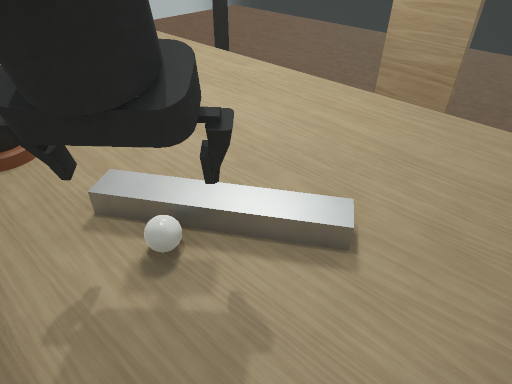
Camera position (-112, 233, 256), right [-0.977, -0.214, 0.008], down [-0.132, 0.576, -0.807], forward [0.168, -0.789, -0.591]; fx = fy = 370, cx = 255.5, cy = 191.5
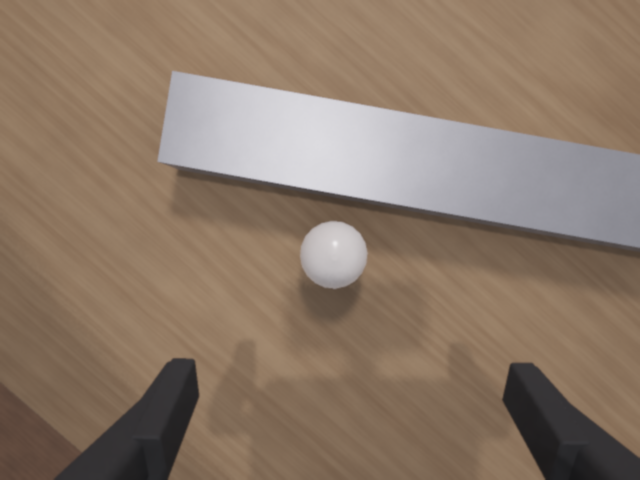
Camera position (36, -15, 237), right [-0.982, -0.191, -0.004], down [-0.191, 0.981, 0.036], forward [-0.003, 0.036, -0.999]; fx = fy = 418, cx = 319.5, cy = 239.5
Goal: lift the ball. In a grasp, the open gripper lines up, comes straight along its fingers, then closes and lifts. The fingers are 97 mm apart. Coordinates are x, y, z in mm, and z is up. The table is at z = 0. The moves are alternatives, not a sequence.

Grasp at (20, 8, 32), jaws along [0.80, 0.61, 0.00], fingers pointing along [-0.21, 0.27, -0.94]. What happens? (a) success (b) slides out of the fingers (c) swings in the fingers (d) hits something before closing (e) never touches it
b

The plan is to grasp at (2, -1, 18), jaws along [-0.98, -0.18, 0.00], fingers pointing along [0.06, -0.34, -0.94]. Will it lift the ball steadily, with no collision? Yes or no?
Yes

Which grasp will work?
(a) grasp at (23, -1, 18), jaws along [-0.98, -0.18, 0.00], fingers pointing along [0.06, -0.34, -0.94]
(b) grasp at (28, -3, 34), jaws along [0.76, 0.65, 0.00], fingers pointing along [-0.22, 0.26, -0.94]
(a)

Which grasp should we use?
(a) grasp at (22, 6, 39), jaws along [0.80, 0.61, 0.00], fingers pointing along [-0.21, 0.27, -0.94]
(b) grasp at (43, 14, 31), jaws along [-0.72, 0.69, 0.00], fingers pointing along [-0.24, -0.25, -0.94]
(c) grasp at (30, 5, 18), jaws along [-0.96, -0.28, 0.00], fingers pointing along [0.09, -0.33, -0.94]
(c)
